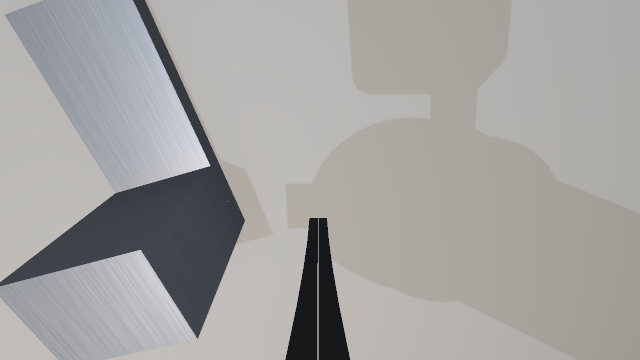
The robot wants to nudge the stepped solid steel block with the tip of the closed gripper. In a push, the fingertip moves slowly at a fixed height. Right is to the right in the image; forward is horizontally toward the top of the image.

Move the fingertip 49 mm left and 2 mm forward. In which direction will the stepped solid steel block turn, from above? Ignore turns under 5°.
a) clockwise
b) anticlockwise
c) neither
c
